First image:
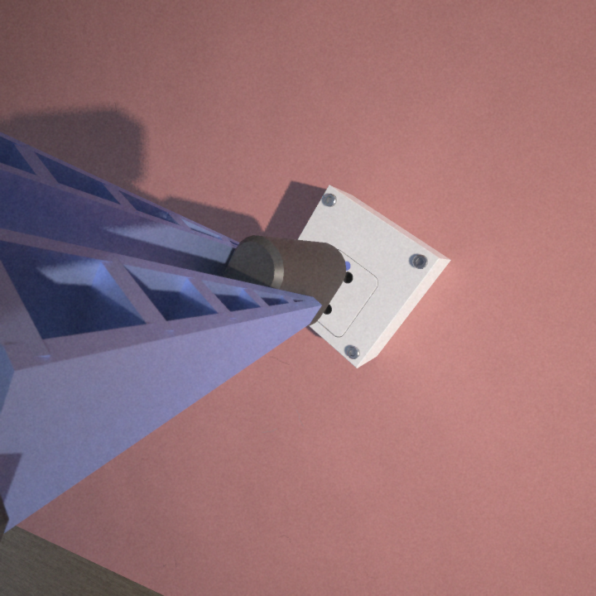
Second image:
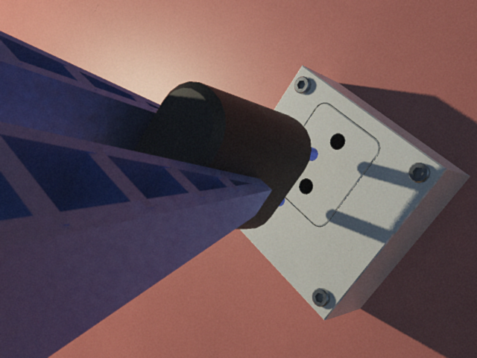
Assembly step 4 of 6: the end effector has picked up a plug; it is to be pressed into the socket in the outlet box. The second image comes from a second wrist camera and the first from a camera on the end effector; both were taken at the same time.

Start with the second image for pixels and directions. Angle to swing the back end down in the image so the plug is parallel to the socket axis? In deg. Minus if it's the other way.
1
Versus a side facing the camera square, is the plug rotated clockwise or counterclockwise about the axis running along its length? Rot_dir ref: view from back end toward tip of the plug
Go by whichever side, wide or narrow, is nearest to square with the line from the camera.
Clockwise
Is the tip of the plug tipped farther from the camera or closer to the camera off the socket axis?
Farther
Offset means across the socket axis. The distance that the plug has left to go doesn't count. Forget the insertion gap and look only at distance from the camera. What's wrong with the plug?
Too far from the camera.
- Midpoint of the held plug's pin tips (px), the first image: [335, 283]
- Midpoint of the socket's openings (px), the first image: [337, 293]
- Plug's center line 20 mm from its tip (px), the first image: [312, 285]
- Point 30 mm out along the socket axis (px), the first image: [306, 297]
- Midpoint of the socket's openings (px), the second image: [321, 164]
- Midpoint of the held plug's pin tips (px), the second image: [296, 177]
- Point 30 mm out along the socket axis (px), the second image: [273, 155]
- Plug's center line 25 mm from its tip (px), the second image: [255, 170]
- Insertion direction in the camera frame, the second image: [0.60, 0.07, 0.79]
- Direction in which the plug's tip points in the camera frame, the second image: [0.57, 0.07, 0.82]
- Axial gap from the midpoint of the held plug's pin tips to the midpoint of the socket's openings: 10 mm
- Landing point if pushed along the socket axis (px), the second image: [310, 179]
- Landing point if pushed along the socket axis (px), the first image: [344, 282]
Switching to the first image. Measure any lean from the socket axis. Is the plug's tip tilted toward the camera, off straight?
Yes.
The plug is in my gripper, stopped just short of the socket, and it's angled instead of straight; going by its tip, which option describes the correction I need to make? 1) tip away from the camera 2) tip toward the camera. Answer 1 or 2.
1
